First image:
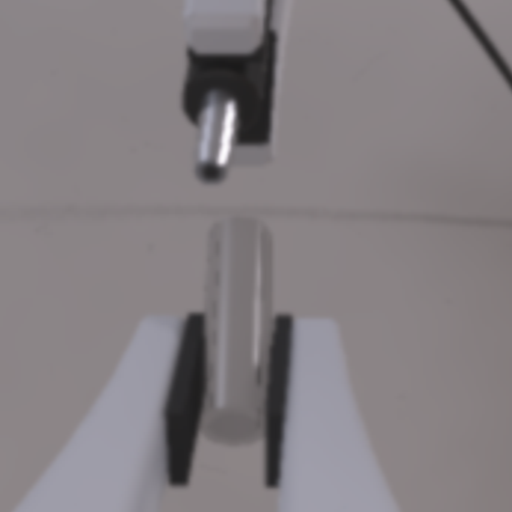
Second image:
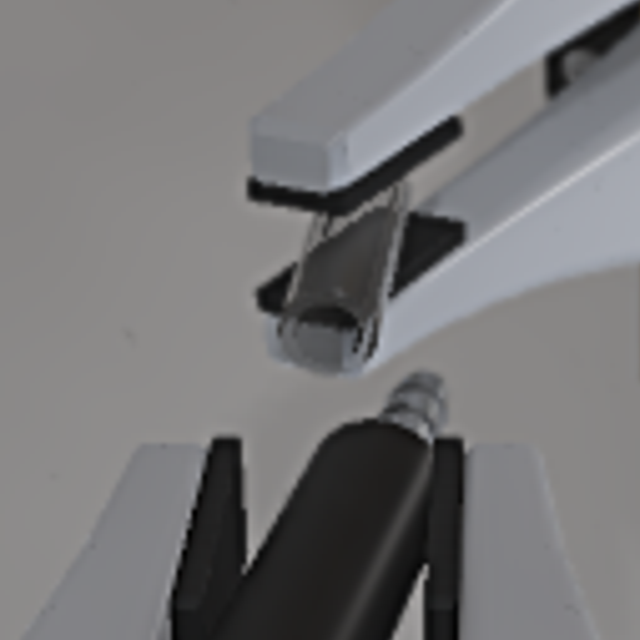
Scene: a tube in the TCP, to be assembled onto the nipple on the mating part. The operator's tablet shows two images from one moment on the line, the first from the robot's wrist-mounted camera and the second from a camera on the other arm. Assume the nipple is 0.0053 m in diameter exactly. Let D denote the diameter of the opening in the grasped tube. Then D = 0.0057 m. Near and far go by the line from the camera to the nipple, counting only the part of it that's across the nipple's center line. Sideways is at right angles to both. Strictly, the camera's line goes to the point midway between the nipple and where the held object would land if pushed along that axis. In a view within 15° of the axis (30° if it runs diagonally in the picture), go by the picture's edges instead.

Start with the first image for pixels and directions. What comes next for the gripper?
Swing the tube's rear end 3.8 deg left and 7.3 deg towards the camera, pivoting on its leading end. Shift the tube 4.8 mm left and 7.9 mm towards the camera. Then slide it straight on.

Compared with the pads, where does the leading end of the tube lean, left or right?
Left
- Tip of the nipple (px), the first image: (210, 172)
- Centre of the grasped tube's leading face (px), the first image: (240, 236)
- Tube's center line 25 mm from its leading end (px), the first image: (235, 399)
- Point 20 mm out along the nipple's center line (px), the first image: (193, 281)
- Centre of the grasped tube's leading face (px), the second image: (327, 335)
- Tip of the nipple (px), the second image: (425, 393)
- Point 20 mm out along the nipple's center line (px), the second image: (476, 292)
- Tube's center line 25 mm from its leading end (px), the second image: (363, 207)
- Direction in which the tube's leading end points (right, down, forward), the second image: [-0.06, 0.46, -0.89]
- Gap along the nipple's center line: 2.3 mm
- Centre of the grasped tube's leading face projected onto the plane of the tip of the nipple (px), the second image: (320, 347)
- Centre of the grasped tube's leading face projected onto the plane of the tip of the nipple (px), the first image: (241, 225)
